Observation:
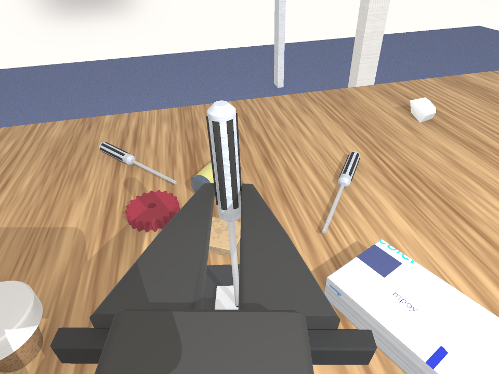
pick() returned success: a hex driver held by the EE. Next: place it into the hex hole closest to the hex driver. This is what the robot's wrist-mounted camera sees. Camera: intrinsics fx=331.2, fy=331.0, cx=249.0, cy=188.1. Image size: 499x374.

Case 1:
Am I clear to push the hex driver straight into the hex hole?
Yes. It's lined up and straight, so push it straight in.
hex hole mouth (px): (238, 304)
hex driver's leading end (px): (238, 303)
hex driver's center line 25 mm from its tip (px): (235, 277)
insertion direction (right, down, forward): [0.03, 0.80, 0.59]
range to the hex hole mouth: 21.5 cm
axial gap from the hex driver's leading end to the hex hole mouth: 1.2 mm
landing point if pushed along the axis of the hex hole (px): (238, 304)
